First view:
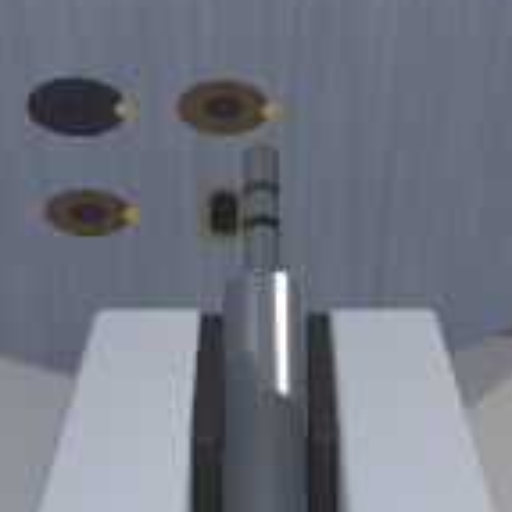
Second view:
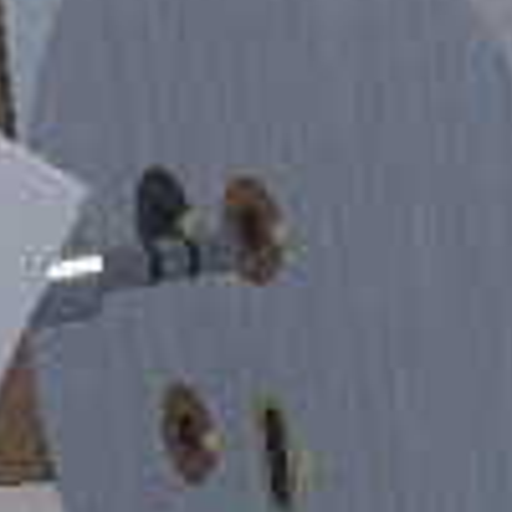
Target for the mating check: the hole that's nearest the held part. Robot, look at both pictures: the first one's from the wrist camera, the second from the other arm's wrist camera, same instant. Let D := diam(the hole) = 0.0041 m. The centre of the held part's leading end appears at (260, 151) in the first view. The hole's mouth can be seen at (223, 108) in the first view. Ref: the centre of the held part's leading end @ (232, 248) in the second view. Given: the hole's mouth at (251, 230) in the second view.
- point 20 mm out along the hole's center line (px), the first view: (218, 303)
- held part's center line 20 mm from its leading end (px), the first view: (262, 356)
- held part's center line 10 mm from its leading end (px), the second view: (126, 267)
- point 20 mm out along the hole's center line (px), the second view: (41, 267)
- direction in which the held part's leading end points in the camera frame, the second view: [0.91, -0.12, 0.41]
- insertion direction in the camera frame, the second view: [0.91, -0.12, 0.40]
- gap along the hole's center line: 4 mm
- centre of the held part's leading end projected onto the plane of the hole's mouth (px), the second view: (277, 240)
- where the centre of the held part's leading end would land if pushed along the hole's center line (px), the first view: (260, 112)
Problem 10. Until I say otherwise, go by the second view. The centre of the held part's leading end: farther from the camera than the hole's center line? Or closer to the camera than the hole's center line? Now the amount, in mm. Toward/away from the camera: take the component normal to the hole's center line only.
4 mm closer
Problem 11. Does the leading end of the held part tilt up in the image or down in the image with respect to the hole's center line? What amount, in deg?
0 deg
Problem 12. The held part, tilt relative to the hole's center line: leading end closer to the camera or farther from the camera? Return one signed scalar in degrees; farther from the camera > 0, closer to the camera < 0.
1
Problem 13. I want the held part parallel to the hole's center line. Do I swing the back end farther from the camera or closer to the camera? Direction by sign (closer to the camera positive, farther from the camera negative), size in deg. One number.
-1
